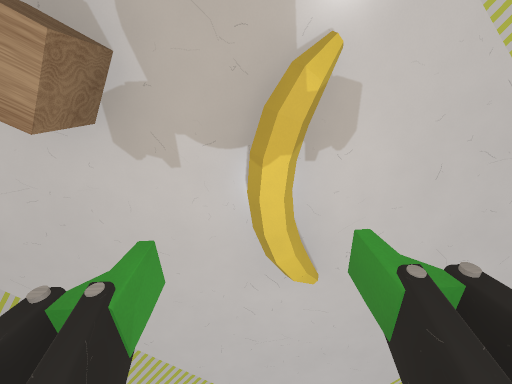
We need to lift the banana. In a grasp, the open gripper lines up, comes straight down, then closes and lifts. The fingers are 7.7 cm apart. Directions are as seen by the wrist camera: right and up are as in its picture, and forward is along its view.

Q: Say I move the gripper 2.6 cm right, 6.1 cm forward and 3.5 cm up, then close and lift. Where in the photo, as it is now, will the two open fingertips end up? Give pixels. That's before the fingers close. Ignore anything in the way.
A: (237, 182) and (350, 177)

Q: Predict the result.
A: It's held firmly, and lifts cleanly.

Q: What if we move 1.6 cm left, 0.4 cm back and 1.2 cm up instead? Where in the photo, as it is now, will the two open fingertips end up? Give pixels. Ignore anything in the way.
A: (112, 236) and (312, 225)

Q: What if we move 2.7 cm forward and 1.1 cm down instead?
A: (182, 268) and (329, 260)

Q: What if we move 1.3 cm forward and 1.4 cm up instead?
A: (172, 222) and (338, 214)

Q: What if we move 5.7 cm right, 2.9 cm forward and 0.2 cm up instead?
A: (290, 241) and (433, 233)
